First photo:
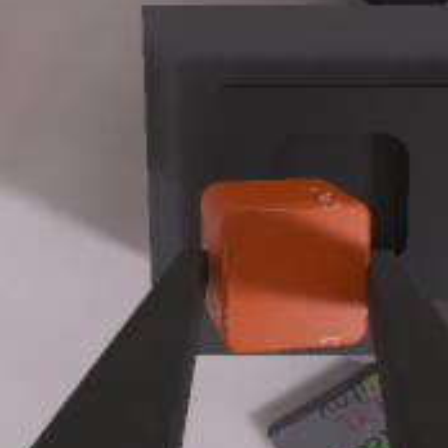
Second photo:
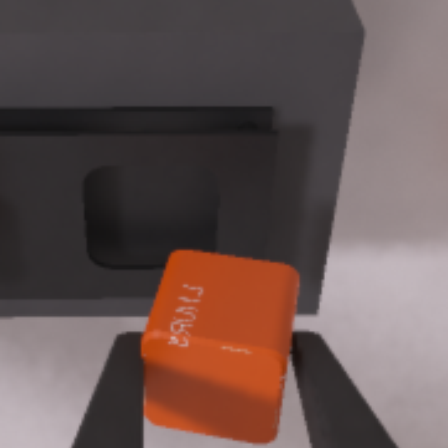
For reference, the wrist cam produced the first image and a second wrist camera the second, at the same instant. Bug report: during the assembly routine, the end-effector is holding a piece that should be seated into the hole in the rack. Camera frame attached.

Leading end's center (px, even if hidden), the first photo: [267, 244]
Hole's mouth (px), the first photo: [340, 200]
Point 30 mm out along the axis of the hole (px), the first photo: [349, 227]
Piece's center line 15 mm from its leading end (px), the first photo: [284, 264]
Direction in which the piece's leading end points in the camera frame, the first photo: [-0.23, -0.23, 0.95]
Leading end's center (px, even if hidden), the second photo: [231, 302]
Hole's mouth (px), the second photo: [151, 219]
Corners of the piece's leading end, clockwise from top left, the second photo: [173, 248], [297, 266], [285, 353], [172, 334]
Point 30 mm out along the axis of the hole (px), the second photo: [151, 309]
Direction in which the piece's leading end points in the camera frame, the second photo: [0.23, -0.61, 0.76]
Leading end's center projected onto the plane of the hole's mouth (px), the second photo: [221, 208]
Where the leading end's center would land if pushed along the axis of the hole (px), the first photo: [270, 214]

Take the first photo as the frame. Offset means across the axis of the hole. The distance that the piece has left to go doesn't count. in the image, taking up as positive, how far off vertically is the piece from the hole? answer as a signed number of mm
-3.3 mm

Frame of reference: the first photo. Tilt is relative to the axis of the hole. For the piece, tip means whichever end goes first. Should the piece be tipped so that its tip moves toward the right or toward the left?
Its tip should move toward the right.

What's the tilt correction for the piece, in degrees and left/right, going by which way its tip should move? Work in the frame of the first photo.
13° right

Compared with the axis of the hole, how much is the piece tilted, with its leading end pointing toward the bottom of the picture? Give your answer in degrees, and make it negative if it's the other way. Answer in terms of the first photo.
-1

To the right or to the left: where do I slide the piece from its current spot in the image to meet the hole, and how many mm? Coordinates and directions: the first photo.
To the right, 16.5 mm

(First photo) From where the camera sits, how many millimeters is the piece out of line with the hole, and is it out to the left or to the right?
16.5 mm, to the left
